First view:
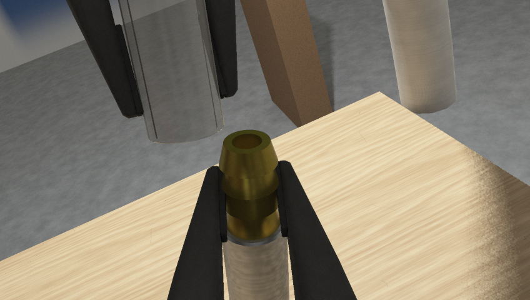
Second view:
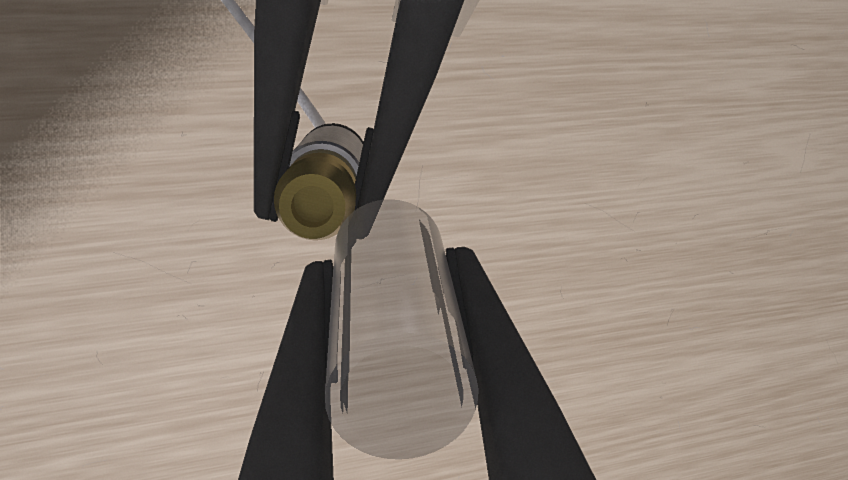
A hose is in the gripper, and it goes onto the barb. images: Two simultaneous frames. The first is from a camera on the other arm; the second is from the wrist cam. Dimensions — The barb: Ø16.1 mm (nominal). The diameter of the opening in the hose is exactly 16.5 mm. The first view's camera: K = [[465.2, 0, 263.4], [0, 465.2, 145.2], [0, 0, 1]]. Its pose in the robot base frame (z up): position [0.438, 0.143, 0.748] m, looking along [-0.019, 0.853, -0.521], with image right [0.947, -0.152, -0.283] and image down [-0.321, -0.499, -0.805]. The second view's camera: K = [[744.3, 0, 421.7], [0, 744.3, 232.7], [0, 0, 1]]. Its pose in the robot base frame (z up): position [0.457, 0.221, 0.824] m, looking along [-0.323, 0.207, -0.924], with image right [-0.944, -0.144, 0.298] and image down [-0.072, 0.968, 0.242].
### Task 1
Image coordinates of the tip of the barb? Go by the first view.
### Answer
x=246, y=141
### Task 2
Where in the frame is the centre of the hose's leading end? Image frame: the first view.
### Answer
x=186, y=130
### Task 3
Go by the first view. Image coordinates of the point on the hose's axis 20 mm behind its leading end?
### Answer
x=172, y=55
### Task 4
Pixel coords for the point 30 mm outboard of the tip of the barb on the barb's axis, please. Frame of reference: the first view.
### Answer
x=237, y=28
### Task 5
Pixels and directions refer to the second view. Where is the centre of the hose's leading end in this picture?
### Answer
x=388, y=248
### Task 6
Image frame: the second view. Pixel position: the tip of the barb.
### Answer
x=312, y=206
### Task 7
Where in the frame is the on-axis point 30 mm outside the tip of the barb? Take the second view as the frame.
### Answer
x=296, y=243
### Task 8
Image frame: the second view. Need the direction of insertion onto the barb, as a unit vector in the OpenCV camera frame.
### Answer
[-0.07, -0.22, 0.97]
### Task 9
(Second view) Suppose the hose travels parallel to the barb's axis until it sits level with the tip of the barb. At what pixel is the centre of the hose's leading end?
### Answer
x=388, y=246
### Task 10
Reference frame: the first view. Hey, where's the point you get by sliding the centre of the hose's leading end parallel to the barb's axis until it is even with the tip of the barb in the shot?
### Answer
x=187, y=137
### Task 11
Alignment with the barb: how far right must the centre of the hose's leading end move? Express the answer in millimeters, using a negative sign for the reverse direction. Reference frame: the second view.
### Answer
-14
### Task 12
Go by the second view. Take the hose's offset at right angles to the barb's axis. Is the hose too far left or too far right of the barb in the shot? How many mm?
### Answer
Right, 14 mm
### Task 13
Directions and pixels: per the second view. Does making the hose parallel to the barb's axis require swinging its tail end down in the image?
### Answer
no
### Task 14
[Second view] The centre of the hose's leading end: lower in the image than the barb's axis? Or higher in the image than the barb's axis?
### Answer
lower
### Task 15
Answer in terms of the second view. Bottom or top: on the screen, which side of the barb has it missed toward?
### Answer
bottom
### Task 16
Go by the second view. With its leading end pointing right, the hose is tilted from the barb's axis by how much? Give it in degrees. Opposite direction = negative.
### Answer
-1
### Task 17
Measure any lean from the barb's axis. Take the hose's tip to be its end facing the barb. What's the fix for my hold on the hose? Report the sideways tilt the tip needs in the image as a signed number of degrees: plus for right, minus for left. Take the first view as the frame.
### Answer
-3°
